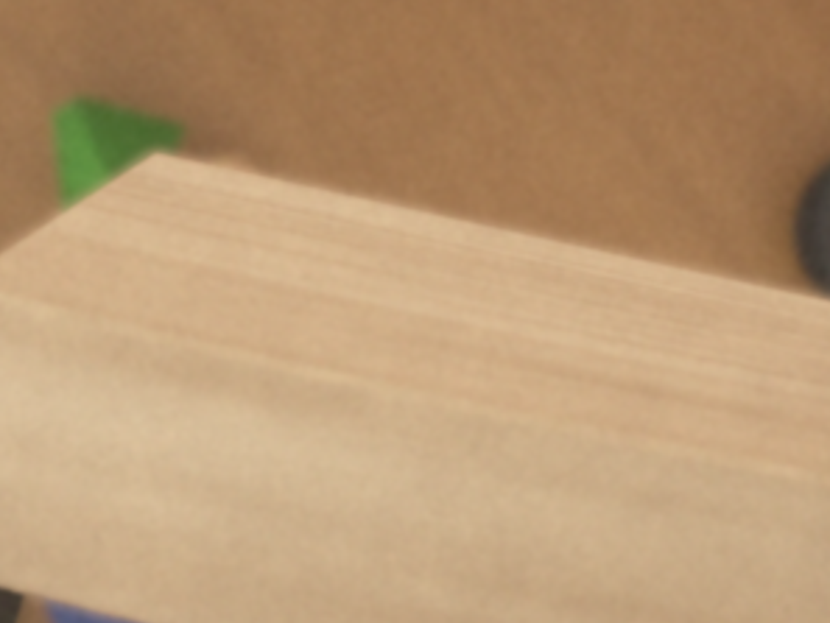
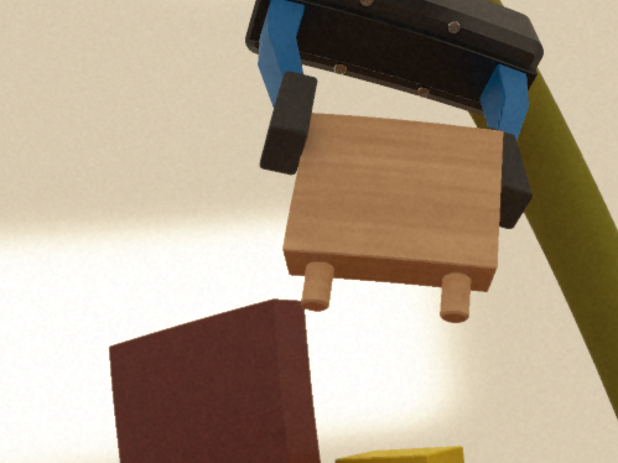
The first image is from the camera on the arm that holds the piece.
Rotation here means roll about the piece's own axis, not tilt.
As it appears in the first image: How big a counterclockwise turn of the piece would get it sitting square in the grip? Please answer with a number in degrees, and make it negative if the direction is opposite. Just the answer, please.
16.1
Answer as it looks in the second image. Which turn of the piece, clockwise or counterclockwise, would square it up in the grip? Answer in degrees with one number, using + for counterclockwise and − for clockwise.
-16.1
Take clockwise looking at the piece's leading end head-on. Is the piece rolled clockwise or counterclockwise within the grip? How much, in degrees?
16.1 deg counterclockwise
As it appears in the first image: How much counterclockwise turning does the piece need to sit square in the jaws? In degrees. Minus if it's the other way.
16.1
